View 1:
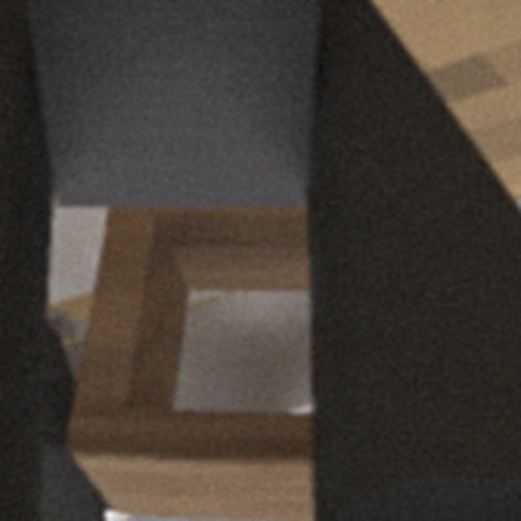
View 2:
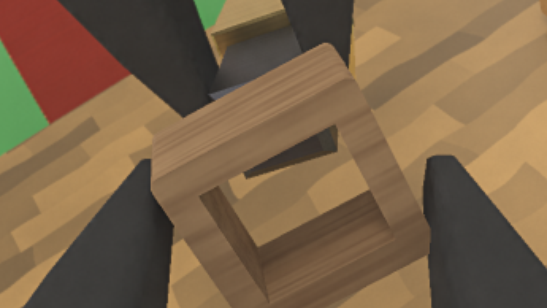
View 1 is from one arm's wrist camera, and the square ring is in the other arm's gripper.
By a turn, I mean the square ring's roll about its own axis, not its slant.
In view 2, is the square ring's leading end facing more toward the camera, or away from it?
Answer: away
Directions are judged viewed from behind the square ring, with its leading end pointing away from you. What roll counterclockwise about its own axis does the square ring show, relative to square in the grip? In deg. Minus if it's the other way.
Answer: 26
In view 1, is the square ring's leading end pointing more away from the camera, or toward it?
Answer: toward
